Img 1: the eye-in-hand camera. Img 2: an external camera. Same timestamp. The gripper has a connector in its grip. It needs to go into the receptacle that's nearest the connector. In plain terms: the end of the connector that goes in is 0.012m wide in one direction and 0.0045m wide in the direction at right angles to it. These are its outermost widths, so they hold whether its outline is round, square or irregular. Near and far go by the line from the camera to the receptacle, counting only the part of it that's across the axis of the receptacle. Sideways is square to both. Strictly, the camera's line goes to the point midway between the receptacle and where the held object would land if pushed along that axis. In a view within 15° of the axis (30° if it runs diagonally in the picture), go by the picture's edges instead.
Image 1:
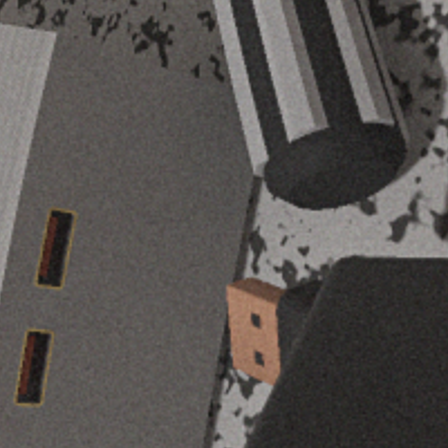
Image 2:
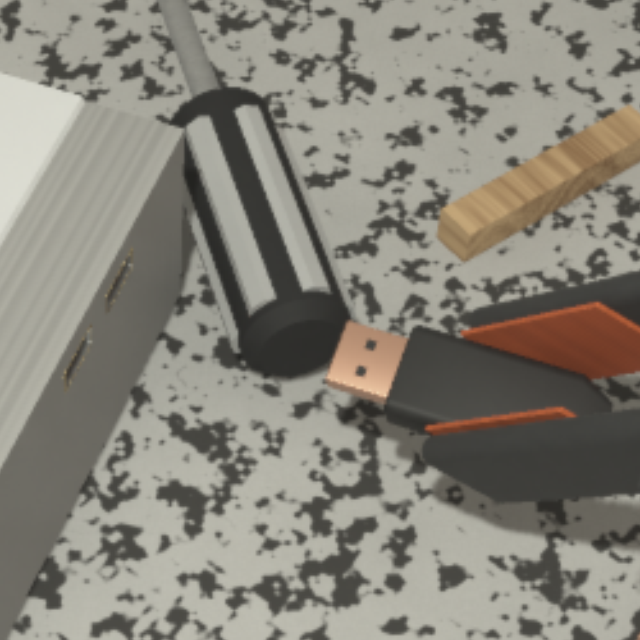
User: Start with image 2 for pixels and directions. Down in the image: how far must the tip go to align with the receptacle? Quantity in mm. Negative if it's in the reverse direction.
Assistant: -1.2

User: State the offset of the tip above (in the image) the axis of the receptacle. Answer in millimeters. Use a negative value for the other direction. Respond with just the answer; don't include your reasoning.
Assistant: -1.2

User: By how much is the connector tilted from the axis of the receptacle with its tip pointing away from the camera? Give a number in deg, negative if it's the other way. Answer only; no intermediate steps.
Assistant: 3

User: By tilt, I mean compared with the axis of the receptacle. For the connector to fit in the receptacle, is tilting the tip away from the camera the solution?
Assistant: No

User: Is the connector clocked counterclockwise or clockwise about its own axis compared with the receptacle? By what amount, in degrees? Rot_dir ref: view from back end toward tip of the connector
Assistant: counterclockwise, 21°

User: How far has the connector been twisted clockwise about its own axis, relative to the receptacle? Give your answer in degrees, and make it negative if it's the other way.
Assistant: -21

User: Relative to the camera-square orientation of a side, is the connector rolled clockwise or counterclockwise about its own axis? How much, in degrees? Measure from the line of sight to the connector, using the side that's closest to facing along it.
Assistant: clockwise, 18°

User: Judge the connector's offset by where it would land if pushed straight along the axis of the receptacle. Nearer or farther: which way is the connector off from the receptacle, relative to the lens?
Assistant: Farther

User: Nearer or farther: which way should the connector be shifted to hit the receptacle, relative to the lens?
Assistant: Nearer
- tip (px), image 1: [242, 322]
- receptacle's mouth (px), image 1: [55, 248]
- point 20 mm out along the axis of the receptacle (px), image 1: [128, 280]
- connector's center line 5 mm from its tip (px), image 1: [267, 333]
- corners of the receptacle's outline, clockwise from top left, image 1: [51, 209], [75, 214], [60, 287], [36, 284]
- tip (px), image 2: [337, 353]
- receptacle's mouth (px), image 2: [119, 280]
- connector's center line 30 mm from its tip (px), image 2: [495, 402]
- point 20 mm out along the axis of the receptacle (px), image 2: [221, 311]
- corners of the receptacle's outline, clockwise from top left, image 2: [132, 248], [132, 265], [107, 312], [107, 295]
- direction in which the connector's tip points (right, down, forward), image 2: [-0.92, -0.29, 0.25]
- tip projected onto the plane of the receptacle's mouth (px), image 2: [119, 287]
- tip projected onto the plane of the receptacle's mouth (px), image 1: [65, 250]

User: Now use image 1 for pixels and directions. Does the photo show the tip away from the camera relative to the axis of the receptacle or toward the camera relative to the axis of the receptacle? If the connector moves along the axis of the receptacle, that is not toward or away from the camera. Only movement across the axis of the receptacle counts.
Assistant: away

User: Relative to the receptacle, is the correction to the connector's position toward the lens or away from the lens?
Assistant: Toward the lens

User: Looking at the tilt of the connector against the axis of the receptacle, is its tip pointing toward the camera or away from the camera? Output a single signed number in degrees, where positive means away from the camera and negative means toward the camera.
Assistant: 2
